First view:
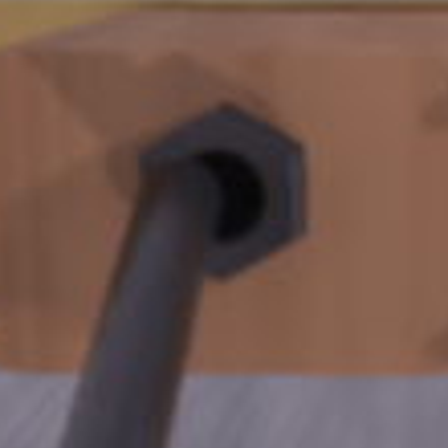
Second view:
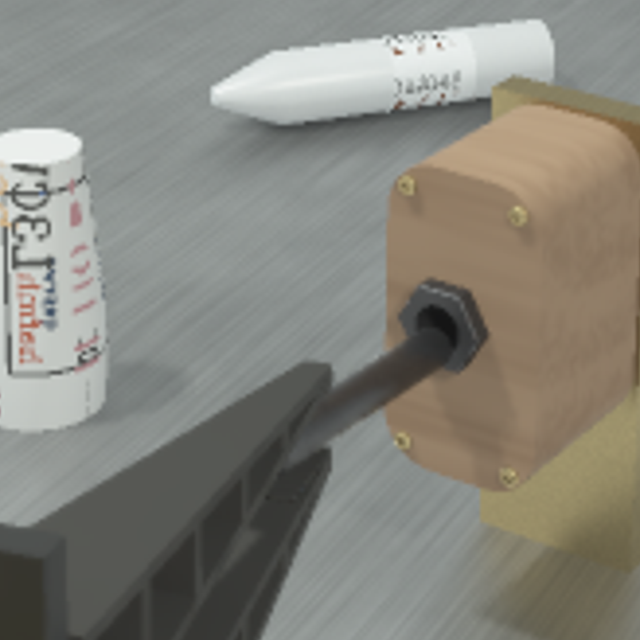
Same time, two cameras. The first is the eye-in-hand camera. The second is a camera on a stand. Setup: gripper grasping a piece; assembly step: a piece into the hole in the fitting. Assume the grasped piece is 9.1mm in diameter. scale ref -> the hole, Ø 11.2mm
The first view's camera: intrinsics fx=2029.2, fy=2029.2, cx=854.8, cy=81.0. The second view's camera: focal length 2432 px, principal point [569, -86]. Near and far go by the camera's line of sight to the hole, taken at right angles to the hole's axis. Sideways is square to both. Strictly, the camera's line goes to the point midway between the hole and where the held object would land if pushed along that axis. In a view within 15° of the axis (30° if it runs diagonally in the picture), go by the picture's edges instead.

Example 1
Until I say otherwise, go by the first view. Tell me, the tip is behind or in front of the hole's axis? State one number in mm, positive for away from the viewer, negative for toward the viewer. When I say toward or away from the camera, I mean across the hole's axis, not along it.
+3.2

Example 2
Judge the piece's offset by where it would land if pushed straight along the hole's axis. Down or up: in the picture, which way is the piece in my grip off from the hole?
up

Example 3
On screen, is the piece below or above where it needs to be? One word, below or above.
above
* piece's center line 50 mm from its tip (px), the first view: [125, 408]
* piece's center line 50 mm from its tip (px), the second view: [338, 408]
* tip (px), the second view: [431, 348]
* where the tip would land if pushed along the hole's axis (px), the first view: [183, 194]
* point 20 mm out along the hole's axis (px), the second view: [383, 366]
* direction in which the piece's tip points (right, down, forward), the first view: [-0.21, -0.33, 0.92]
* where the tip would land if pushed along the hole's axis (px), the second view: [435, 346]
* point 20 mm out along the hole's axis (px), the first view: [158, 233]
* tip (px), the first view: [179, 196]
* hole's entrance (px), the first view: [217, 196]

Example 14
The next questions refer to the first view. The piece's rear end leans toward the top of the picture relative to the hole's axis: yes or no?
no

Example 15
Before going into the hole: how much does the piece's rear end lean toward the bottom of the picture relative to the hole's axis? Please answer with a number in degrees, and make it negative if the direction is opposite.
+16
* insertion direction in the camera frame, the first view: [0.00, -0.14, 0.99]

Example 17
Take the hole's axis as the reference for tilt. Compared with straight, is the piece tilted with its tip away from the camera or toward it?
It's tilted with its tip away from the camera.

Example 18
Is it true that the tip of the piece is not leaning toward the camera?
Yes
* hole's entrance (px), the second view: [437, 329]
